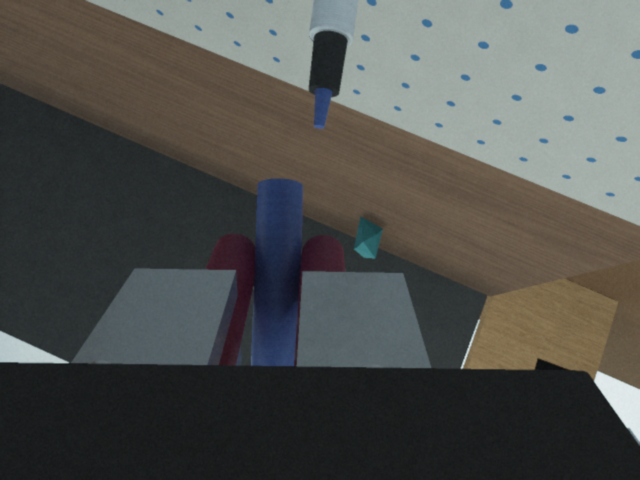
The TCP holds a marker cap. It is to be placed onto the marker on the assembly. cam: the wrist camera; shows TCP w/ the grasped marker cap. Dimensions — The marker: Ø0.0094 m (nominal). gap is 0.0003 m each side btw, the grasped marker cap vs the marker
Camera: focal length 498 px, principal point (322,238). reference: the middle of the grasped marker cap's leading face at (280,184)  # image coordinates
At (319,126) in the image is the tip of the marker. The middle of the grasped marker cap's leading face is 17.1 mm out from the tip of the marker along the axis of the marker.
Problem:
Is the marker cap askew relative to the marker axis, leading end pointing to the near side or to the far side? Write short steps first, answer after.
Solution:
If it were straight, the marker cap would be seen about 79° from end-on
It's seen about 75° from end-on
Its rear end leans 79 - 75 = 4° to the near side, so its leading end points to the far side
=> far side

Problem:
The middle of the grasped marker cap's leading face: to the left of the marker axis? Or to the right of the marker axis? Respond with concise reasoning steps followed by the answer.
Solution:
Leading end at (280,184), marker at (319,126)
Gap along the axis ≈ 17.1 mm
Pushed straight on, it lands at (289,122)
Its miss has a component of 30.2 px left
Scale that way ≈ 3.73 px/mm
Offset = 30.2 / 3.73 = 8.1 mm
=> left

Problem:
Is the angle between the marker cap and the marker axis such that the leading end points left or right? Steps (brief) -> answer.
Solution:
Leading end at (280,184)
30 mm back along its center line: (277,298)
If it were straight, that would be at (264,297)
The difference has a component of 12.6 px right
At about 3.9 px/mm, that's 12.6 / 3.9 = 3.2 mm
Its rear end leans asin(3.2 / 30) = 6° that way, so its leading end points left
=> left
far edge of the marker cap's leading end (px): (280,190)
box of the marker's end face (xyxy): [313, 124, 324, 128]
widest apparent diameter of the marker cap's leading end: 45 px
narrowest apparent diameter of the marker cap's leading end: 12 px
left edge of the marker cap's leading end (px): (257,183)
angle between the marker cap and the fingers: 55 degrees
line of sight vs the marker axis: 72 degrees
